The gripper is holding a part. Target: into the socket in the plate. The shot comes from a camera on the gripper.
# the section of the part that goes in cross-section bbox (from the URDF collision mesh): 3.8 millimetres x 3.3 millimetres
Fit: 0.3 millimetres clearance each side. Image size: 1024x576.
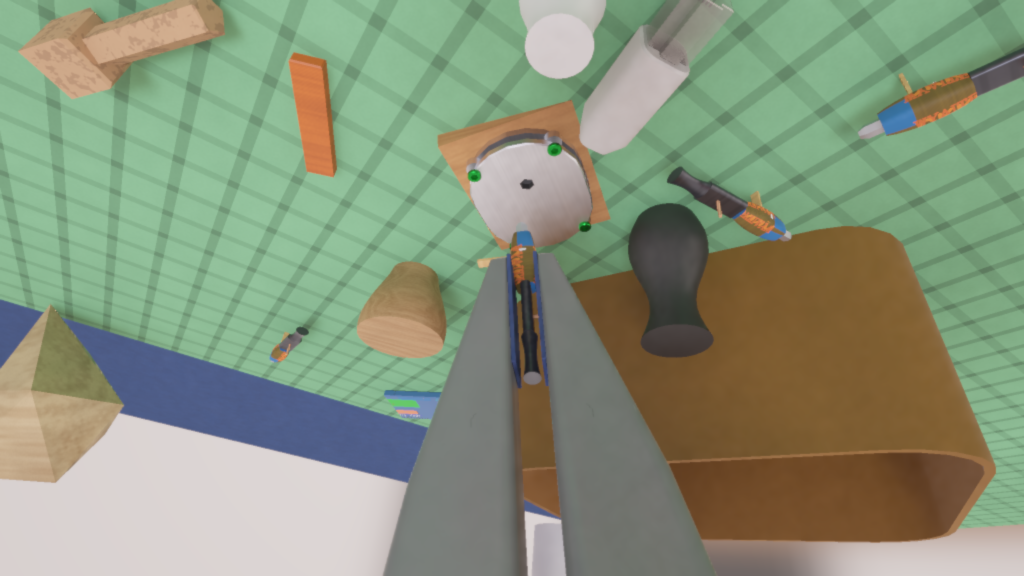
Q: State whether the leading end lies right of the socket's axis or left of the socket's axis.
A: left
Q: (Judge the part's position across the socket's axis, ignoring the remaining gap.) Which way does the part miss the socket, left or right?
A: left
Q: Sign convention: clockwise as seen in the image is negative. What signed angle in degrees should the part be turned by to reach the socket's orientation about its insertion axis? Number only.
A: 13.7
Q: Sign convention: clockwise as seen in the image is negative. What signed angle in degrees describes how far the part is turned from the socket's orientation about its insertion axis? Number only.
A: -13.7
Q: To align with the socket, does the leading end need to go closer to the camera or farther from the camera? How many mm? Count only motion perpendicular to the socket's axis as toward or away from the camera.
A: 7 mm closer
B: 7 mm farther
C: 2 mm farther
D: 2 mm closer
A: C
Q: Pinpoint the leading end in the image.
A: [521, 224]
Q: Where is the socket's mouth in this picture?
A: [527, 184]
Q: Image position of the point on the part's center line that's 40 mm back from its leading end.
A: [530, 346]
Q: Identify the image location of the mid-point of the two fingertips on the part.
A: [524, 268]
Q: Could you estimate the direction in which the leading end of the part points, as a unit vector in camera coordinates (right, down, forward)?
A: [-0.04, -0.80, 0.60]
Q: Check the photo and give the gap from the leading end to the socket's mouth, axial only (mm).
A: 19 mm
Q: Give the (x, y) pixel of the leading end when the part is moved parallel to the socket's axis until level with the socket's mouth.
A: [518, 179]
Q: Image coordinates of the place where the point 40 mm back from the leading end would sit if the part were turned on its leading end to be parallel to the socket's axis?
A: [530, 346]
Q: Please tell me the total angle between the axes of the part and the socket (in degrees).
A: 0.0 degrees
